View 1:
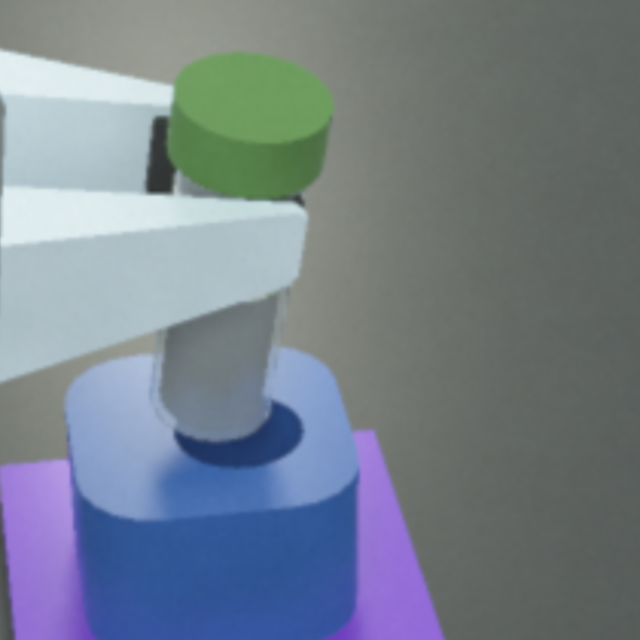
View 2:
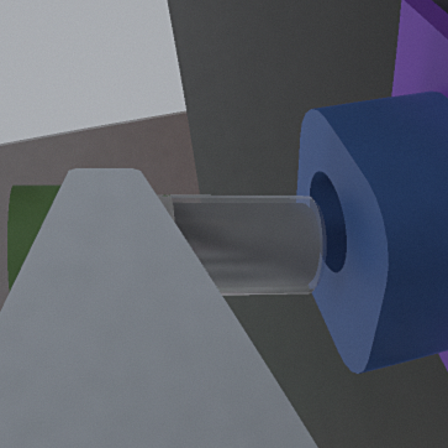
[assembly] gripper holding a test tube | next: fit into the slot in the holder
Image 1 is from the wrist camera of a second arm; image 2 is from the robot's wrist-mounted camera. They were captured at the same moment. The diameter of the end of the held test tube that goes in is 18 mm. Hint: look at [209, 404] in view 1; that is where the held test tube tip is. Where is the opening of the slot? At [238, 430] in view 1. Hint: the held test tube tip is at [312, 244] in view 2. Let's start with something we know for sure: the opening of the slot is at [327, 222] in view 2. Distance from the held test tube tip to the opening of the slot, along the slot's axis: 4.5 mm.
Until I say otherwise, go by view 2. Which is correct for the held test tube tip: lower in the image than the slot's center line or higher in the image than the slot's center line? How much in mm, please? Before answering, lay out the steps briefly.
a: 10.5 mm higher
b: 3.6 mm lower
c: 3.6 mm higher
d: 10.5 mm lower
Leading end at [312, 244], slot at [327, 222]
Gap along the axis ≈ 4.5 mm
Pushed straight in, it lands at [334, 240]
Its miss has a component of 19.4 px toward the bottom of the picture
Scale that way ≈ 5.35 px/mm
Offset = 19.4 / 5.35 = 3.6 mm
Answer: b
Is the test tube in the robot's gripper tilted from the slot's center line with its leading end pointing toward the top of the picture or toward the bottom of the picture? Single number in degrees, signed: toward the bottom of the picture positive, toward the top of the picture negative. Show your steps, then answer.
Leading end at [312, 244]
50 mm back along its center line: [39, 245]
If it were straight, that would be at [44, 295]
The difference has a component of 49.8 px toward the top of the picture
At about 5.61 px/mm, that's 49.8 / 5.61 = 8.9 mm
Its back end leans asin(8.9 / 50) = 10° that way, so its leading end points toward the bottom of the picture
Answer: 10
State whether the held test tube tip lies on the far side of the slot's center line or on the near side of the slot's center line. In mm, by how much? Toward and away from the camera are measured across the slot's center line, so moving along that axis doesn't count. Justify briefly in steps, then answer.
View 2: leading end at [312, 244], slot at [327, 222]
View 1: leading end at [209, 404], slot at [238, 430]
Let g be the gap along the axis, d the offset away from view 2's camera, and s the offset downward in view 2
s ≈ 3.6 mm
In view 2 it looks 3.5 mm out along the axis: 0.95 g + 0.32 d = 3.5
In view 1 it looks -4.3 mm across the axis (right is positive): 0.61 d - 0.79 s = -4.3
Solving: g = 4.5 mm, d = -2.4 mm
Answer: near side, 2.4 mm
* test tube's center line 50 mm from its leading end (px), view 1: [249, 125]
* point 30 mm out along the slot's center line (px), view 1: [235, 256]
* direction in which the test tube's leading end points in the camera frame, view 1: [-0.13, 0.77, 0.63]
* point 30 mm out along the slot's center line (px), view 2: [173, 251]
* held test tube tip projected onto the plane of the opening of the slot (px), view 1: [209, 429]
